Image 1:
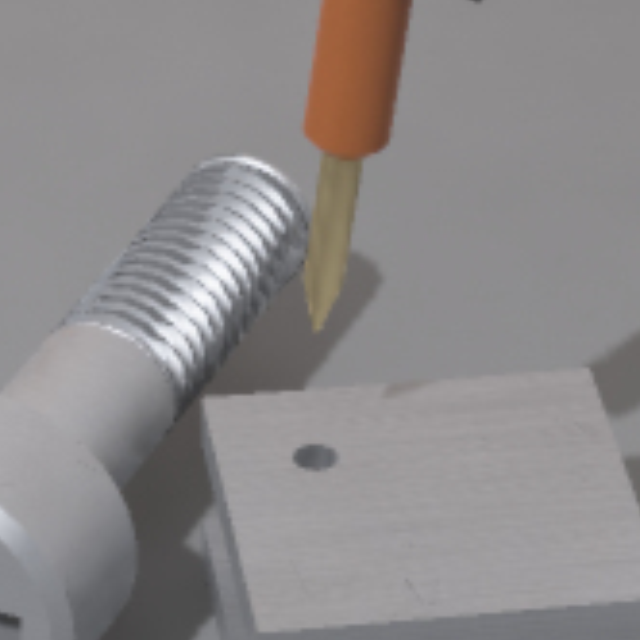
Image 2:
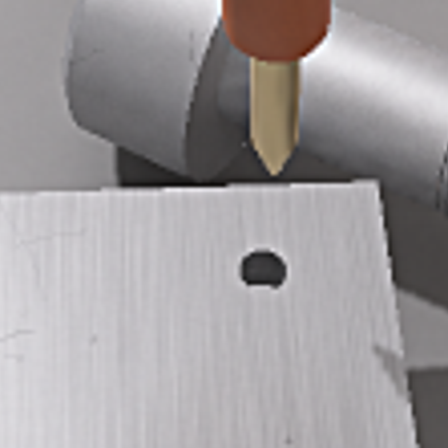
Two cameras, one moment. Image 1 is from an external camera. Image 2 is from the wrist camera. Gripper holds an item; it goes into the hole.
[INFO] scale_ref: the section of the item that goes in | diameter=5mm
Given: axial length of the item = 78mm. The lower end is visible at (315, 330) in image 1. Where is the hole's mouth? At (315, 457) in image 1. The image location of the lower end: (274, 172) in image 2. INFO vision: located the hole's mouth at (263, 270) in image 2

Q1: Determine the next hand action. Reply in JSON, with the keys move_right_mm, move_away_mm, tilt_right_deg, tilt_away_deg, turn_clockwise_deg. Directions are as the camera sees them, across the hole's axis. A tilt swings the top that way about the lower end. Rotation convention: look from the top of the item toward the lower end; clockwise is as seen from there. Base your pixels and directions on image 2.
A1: {"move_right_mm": -0.6, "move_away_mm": -0.2, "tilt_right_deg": 1, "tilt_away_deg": 7, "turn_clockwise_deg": 0}
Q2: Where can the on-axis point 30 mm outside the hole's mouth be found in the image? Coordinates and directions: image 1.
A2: (318, 252)
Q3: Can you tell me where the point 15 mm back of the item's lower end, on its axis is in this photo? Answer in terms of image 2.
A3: (275, 96)
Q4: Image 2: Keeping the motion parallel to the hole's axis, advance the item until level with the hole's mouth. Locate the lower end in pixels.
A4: (268, 269)
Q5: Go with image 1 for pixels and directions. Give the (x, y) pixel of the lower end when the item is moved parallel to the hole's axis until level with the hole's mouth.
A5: (314, 454)
